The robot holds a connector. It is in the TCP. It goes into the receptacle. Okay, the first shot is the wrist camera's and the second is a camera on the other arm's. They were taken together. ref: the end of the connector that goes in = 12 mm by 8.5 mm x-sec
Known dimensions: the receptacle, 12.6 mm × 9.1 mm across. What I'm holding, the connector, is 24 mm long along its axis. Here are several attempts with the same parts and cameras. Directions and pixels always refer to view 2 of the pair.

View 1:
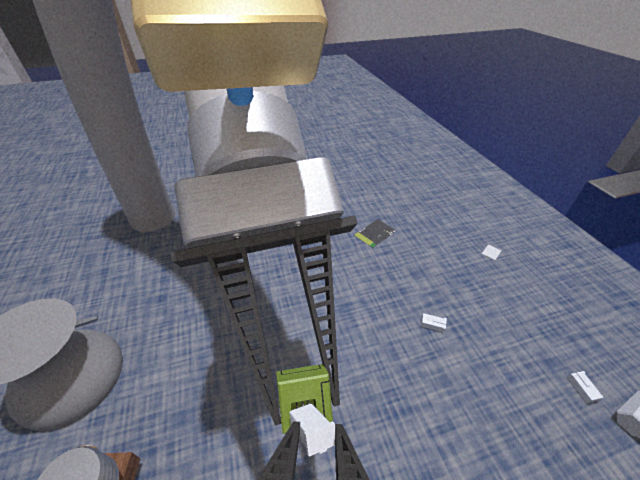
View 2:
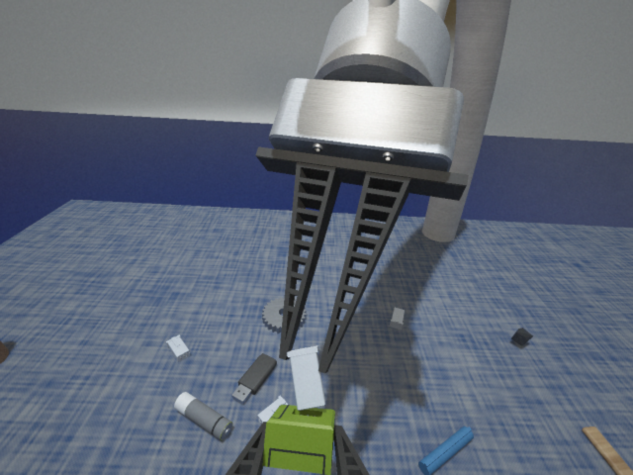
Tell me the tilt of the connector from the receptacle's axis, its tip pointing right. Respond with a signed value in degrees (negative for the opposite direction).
14
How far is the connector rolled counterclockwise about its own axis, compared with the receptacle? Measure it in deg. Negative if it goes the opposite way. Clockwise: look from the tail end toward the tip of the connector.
2
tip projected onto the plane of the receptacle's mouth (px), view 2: (311, 412)

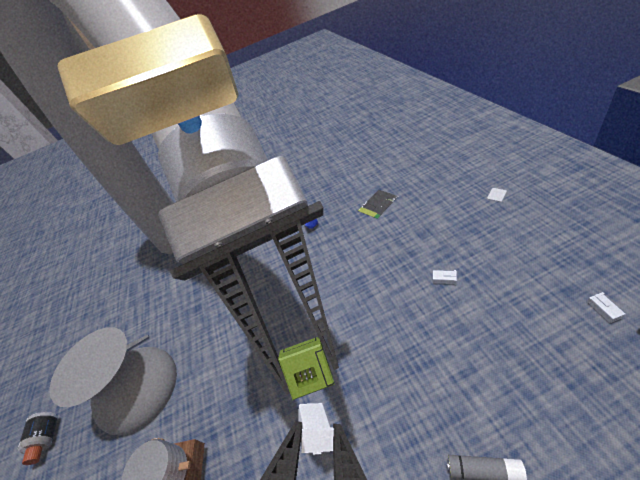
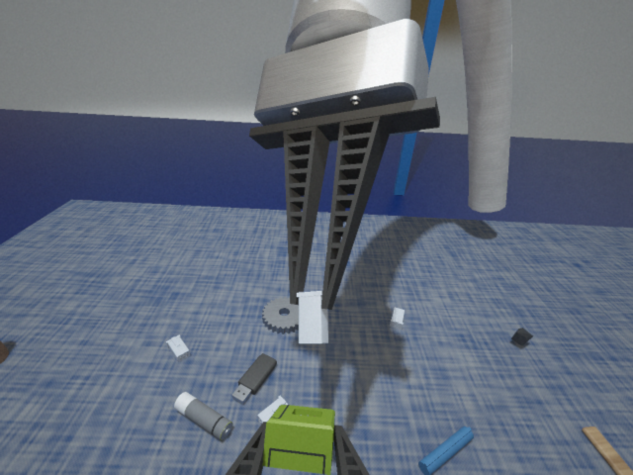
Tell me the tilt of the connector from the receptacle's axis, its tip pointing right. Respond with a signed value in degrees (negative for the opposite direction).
5
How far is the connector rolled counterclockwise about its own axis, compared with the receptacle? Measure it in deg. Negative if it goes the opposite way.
-21
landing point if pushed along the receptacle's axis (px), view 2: (308, 409)

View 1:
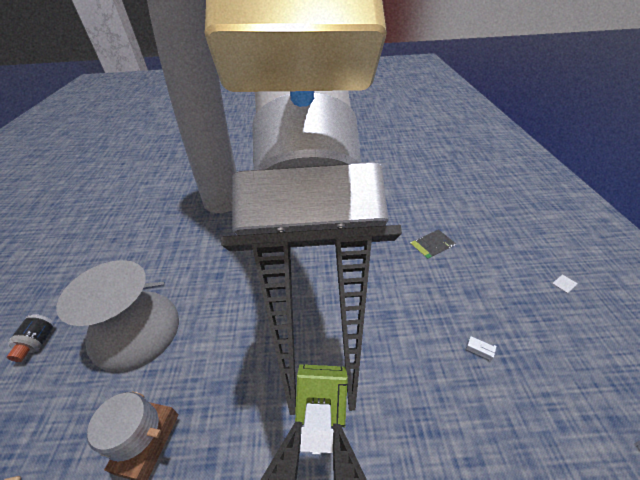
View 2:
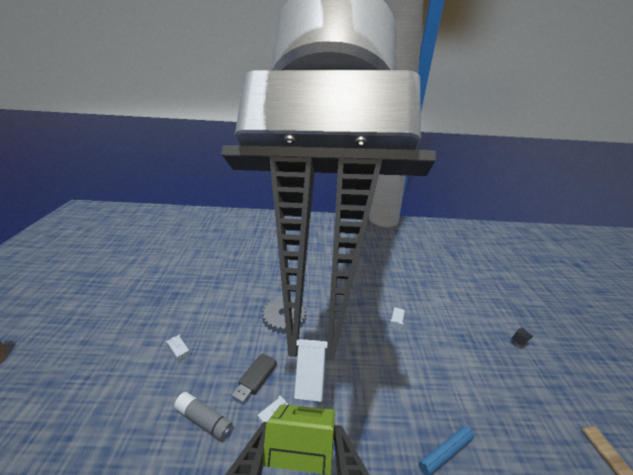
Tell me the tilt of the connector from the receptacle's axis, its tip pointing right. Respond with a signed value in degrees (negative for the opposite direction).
0
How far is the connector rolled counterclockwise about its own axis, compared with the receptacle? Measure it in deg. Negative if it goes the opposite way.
0
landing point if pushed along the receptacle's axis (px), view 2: (307, 412)

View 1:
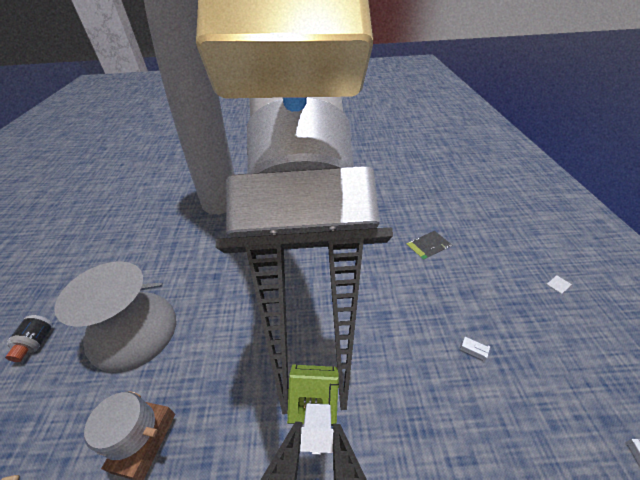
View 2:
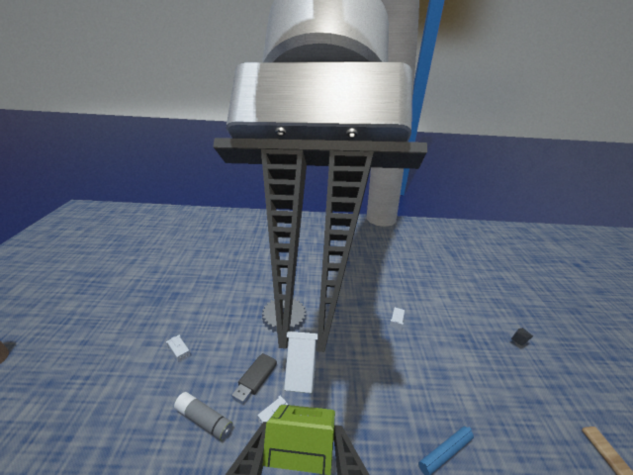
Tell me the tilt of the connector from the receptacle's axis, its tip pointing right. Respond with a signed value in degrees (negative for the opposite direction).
0
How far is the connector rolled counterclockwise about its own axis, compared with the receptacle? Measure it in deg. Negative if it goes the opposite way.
0
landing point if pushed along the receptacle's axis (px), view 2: (297, 412)

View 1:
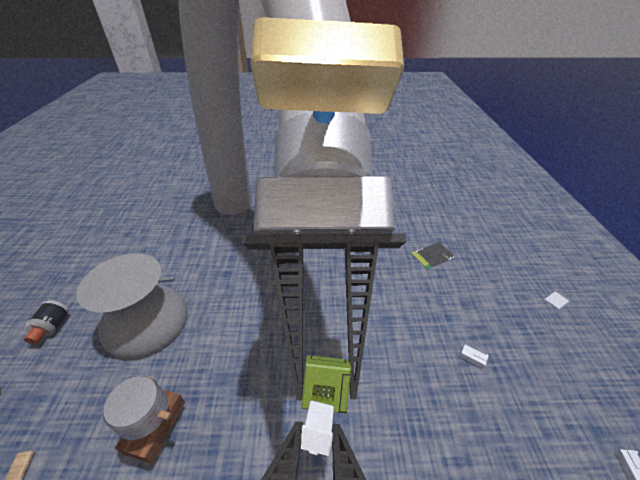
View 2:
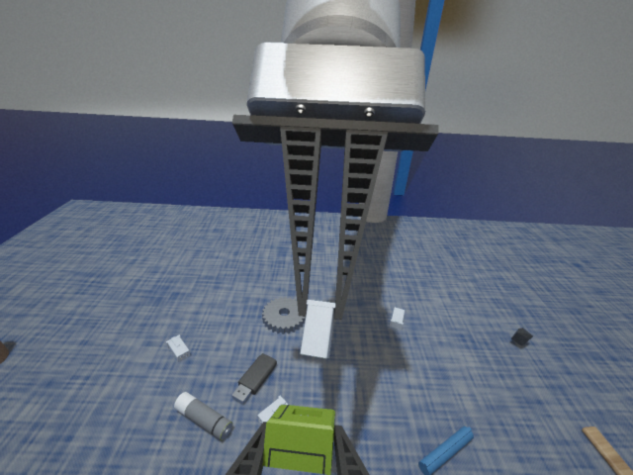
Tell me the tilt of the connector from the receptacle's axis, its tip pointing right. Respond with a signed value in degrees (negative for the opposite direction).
-4
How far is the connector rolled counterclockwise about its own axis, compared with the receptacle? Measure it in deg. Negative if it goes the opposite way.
-6
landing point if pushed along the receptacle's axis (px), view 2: (310, 413)

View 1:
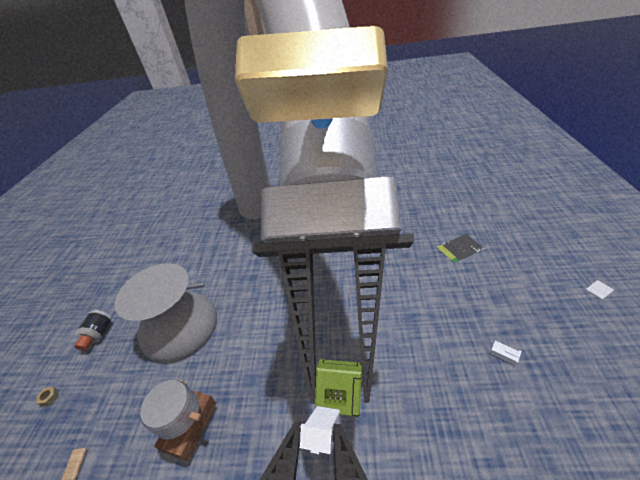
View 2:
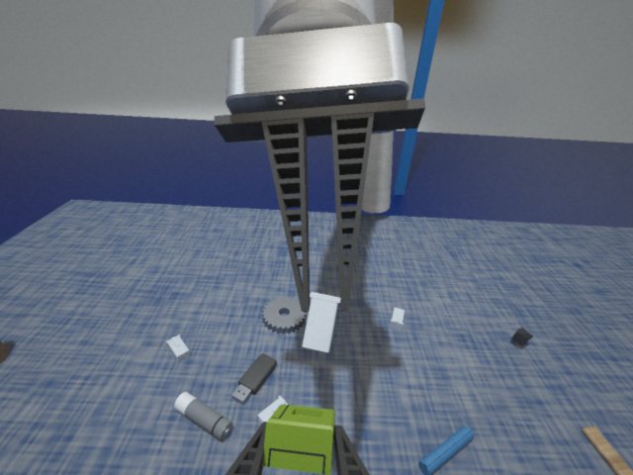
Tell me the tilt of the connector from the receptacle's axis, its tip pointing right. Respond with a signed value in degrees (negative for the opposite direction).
-7
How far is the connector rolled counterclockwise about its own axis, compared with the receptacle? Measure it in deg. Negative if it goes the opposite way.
0
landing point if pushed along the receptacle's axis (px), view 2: (311, 414)
